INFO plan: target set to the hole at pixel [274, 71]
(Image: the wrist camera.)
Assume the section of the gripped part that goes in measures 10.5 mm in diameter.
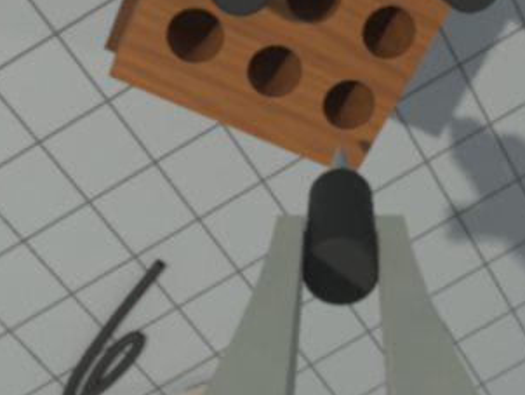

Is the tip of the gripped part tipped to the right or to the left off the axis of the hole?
right
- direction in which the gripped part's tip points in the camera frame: [0.00, -0.33, 0.94]
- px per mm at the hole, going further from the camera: 3.2
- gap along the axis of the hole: 19.7 mm
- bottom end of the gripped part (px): (340, 149)
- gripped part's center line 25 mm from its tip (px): (340, 185)

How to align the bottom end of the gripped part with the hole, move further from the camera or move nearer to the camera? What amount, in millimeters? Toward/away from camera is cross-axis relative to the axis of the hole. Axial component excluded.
nearer, 21.9 mm

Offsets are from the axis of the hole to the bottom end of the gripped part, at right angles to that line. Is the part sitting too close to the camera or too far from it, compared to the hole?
Too far

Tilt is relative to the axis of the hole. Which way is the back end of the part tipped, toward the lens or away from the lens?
Toward the lens
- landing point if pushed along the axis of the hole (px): (329, 123)
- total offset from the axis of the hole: 24.2 mm
